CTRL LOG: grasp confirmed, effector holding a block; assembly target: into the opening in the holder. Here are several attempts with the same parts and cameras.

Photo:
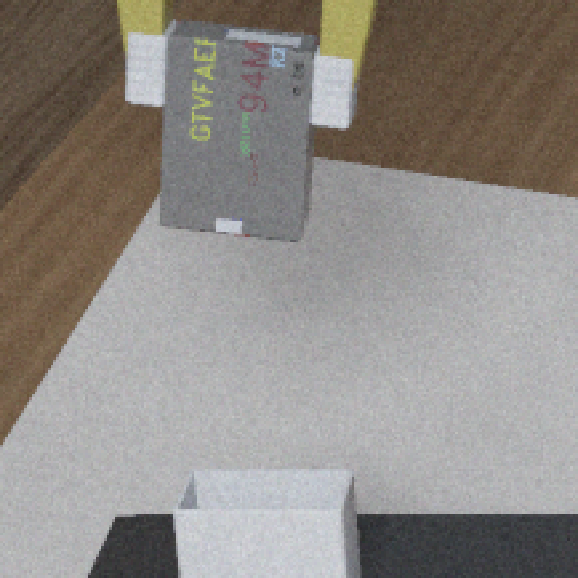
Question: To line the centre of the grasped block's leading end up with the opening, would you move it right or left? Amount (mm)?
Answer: 1.2 mm right

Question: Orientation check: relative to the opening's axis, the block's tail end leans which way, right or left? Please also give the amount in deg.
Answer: 8 deg right

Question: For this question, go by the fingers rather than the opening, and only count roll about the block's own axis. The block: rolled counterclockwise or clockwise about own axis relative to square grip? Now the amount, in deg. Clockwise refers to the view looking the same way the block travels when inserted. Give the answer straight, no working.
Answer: 0 deg

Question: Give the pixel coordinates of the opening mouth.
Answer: (264, 489)

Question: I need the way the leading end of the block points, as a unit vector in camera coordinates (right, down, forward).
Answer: [-0.12, 0.92, 0.38]

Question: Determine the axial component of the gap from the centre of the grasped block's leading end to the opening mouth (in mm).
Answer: 69.5

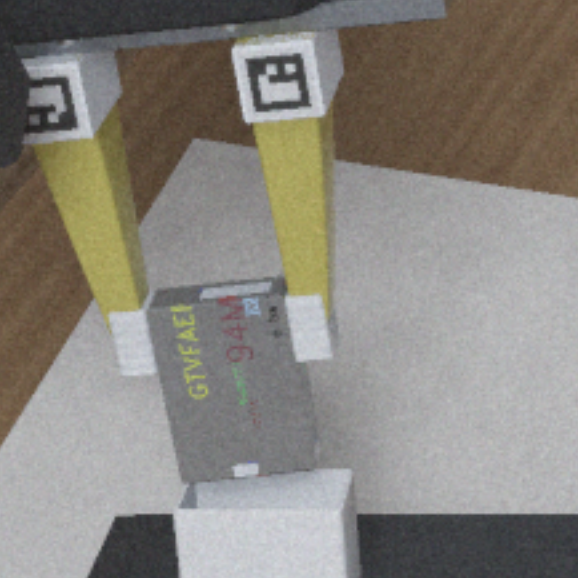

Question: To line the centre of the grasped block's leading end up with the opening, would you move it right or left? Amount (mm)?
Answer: 2.1 mm right

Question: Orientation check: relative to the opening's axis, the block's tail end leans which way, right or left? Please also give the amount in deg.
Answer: 5 deg left

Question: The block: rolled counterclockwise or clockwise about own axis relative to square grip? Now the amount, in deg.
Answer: 3 deg counterclockwise

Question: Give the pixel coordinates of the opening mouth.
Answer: (264, 489)

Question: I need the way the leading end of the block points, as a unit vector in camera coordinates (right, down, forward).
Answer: [0.11, 0.92, 0.38]

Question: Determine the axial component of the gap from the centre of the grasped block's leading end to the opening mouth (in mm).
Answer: 8.5

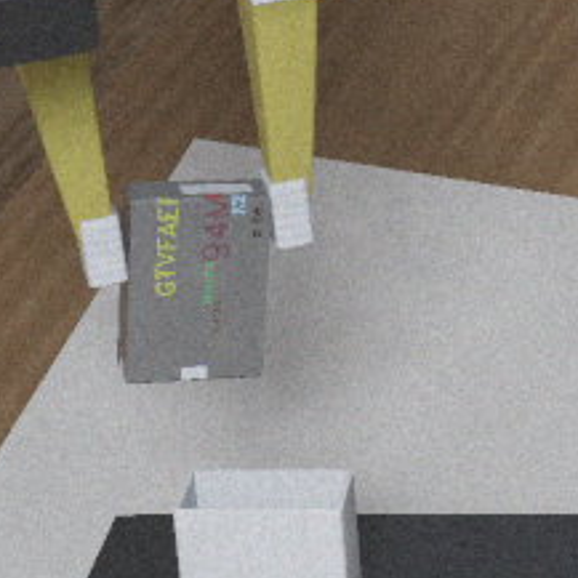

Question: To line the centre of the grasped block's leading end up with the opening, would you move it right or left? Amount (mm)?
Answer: 14.0 mm right

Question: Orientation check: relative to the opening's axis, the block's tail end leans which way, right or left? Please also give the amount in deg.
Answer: 7 deg right

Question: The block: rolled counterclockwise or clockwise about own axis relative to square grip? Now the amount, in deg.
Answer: 0 deg

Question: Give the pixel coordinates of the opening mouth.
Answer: (264, 489)

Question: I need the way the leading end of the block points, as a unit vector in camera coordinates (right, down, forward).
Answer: [-0.10, 0.93, 0.34]

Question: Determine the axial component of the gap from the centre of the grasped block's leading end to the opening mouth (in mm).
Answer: 31.7

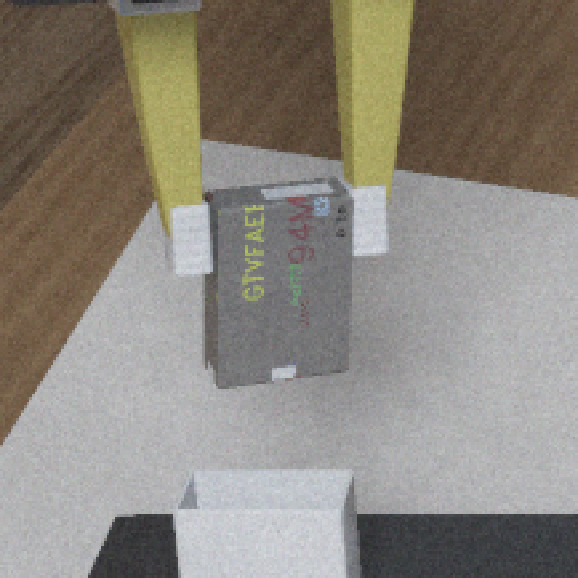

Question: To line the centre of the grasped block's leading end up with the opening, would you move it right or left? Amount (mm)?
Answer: 5.1 mm left

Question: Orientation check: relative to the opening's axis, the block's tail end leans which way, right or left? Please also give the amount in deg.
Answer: 5 deg right

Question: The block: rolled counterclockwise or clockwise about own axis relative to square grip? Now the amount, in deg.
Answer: 4 deg counterclockwise

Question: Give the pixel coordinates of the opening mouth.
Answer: (264, 489)

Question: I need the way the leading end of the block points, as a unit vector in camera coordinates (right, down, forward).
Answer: [-0.08, 0.92, 0.39]

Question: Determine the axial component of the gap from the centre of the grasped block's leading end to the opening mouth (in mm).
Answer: 29.6

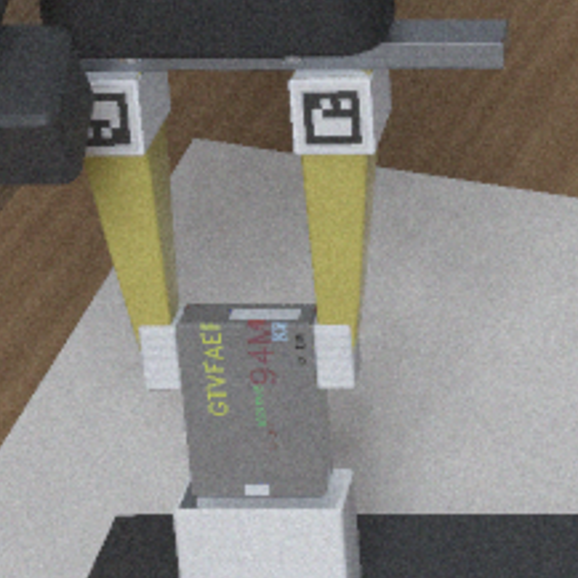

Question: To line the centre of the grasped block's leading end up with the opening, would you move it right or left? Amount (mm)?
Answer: 0.0 mm

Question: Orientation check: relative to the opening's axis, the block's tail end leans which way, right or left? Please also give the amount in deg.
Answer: 0 deg

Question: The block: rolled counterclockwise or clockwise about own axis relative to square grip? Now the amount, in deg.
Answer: 0 deg

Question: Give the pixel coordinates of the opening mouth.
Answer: (264, 489)

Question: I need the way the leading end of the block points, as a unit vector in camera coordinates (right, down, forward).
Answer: [0.02, 0.92, 0.38]

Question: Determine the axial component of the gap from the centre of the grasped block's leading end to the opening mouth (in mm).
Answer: 1.0

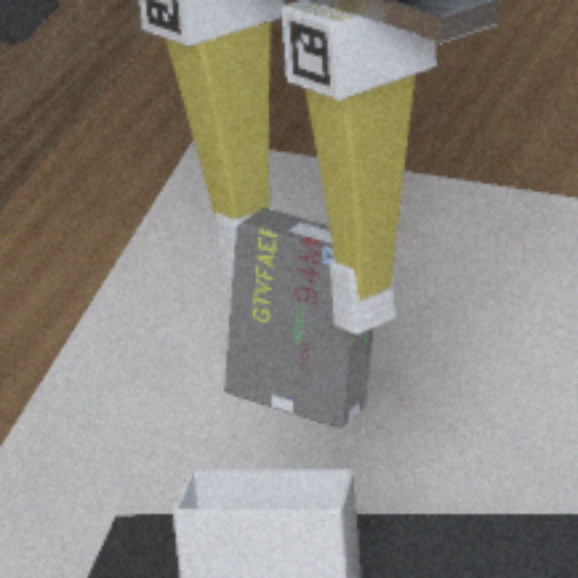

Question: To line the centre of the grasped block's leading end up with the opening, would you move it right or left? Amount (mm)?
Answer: 8.7 mm left

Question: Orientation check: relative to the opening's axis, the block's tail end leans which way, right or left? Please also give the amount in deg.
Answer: 8 deg right

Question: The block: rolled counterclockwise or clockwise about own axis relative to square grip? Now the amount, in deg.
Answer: 24 deg counterclockwise

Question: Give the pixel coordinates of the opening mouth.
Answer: (264, 489)

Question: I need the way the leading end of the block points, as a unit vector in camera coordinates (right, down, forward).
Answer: [-0.14, 0.91, 0.39]

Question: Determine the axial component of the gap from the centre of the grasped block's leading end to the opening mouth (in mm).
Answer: 17.1

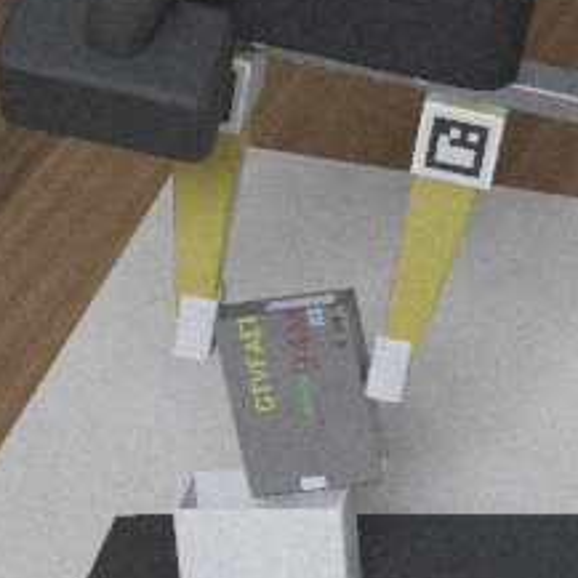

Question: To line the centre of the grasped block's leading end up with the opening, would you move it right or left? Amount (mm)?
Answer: 13.1 mm left

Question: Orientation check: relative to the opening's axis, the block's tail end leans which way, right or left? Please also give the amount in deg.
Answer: 7 deg left

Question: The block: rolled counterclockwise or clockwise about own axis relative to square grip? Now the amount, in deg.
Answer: 1 deg clockwise

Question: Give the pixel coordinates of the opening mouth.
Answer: (264, 489)

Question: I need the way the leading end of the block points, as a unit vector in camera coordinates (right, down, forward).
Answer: [0.15, 0.94, 0.31]

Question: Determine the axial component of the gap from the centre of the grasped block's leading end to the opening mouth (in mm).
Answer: 2.4
